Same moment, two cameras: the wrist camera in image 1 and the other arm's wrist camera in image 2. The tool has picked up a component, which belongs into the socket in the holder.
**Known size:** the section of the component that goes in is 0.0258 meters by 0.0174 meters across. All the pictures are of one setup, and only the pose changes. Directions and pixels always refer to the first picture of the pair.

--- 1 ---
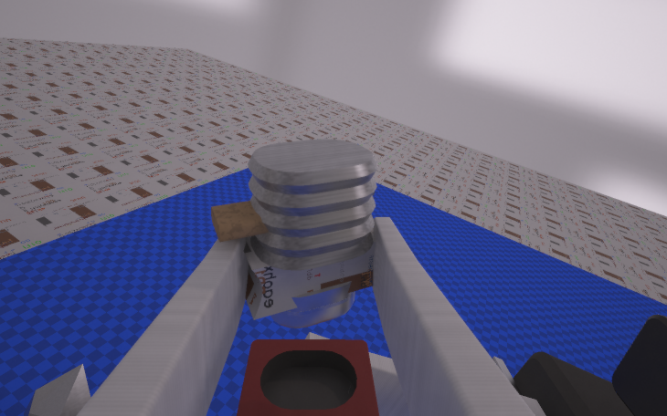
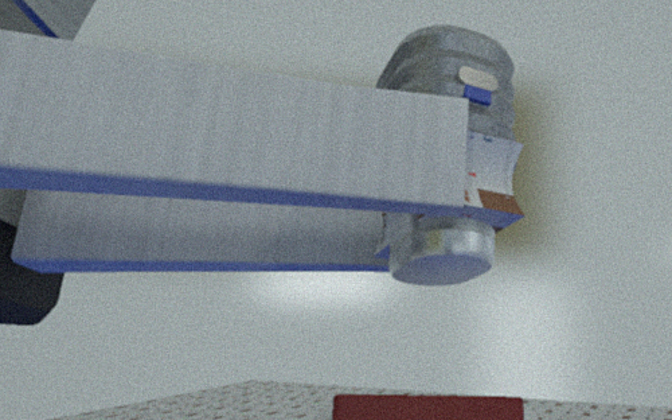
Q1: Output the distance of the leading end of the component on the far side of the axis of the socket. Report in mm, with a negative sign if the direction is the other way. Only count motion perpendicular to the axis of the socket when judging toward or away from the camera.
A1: 1.9
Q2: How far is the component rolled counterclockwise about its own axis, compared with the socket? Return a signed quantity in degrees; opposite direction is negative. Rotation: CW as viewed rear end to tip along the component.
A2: 23
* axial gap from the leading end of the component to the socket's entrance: 24.9 mm

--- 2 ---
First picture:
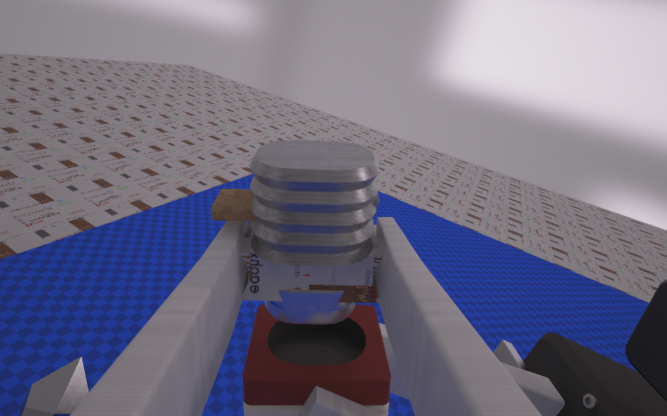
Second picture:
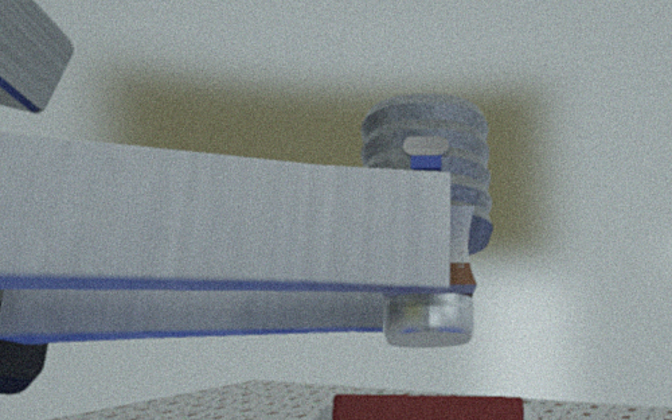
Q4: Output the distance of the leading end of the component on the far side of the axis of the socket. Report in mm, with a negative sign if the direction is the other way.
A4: -0.1
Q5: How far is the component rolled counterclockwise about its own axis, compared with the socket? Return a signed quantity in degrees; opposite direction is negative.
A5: 0
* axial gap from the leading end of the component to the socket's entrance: 11.5 mm

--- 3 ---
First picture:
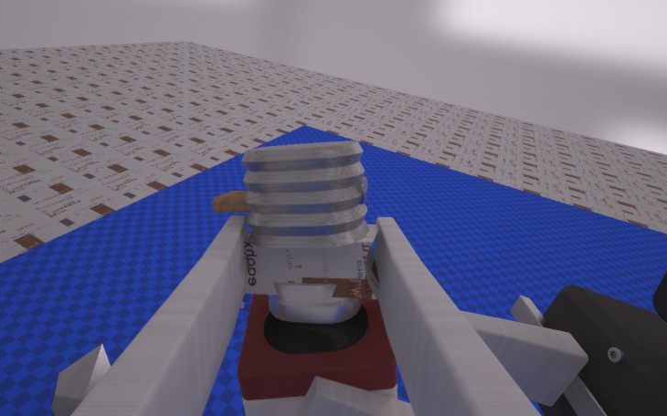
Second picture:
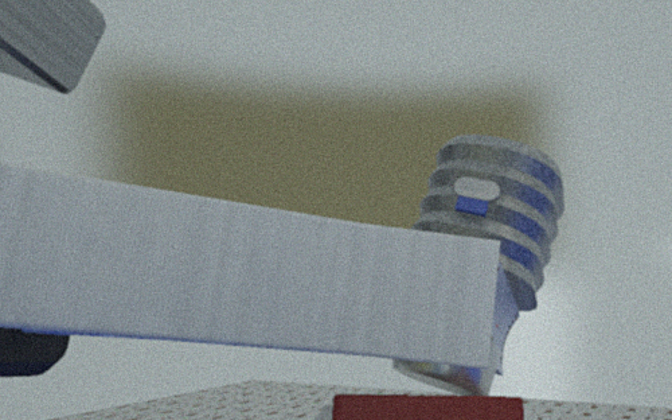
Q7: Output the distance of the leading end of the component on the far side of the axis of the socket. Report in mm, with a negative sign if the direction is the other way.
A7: 2.2
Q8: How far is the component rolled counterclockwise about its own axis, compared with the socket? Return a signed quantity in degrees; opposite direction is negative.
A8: -15
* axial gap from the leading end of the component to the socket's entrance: 2.8 mm

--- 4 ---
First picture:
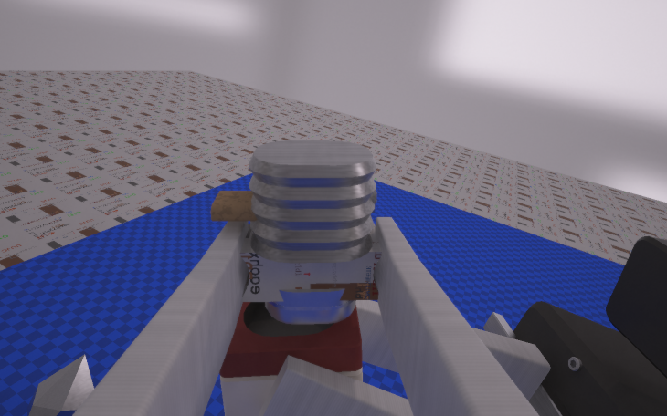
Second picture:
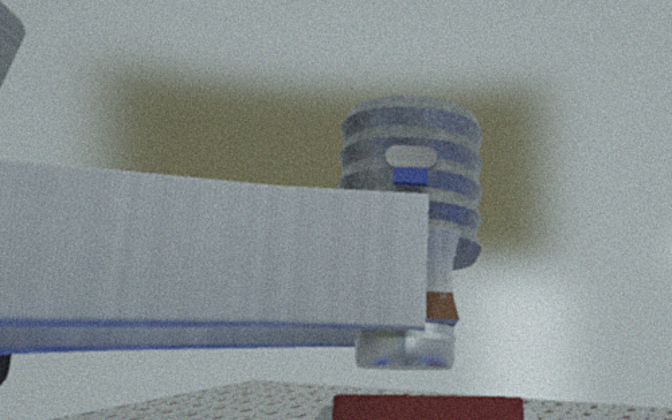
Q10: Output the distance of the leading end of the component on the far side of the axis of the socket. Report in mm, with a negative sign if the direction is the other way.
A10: -4.8
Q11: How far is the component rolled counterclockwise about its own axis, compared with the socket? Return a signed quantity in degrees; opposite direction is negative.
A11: 2
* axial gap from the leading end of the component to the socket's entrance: 5.3 mm

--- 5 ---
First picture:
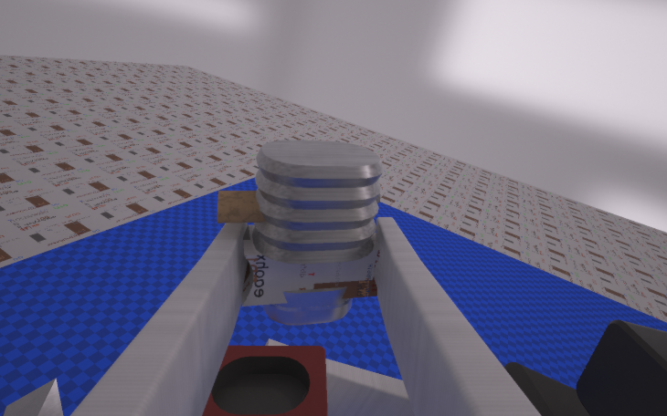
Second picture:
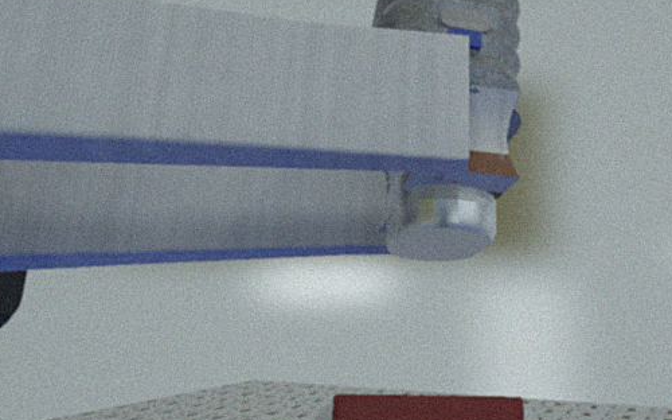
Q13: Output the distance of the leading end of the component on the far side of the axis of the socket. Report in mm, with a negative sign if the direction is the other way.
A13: 0.2
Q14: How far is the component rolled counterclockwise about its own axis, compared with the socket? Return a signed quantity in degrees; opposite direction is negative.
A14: 12
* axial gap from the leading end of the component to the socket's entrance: 26.1 mm

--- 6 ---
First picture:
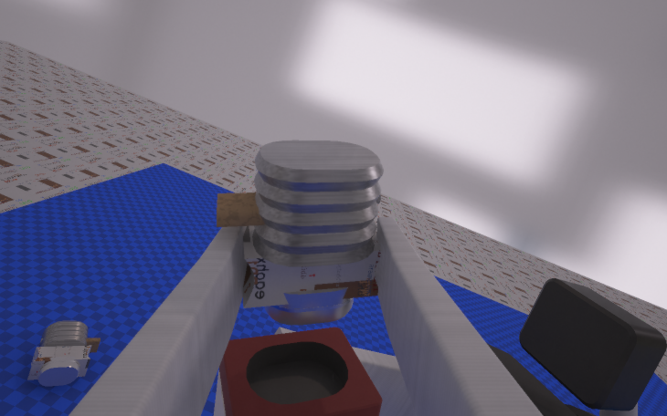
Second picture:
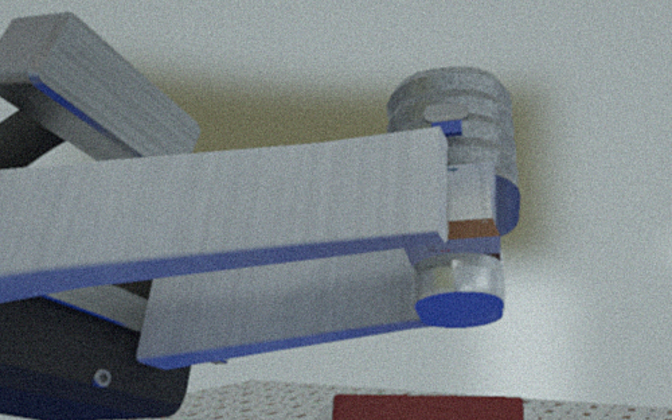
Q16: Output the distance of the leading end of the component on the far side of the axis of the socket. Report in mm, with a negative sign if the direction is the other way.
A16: 6.3
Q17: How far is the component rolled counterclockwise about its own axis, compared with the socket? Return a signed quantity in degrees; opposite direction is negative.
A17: -7
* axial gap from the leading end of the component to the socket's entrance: 16.5 mm
